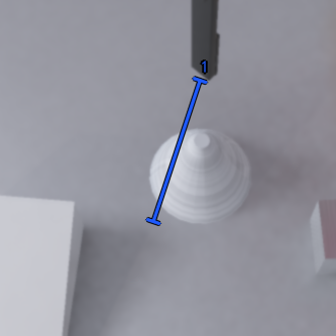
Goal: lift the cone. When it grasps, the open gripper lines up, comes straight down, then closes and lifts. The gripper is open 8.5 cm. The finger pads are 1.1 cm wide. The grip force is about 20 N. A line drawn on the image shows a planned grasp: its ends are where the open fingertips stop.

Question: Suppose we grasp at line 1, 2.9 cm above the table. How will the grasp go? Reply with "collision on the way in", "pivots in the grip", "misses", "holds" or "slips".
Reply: slips
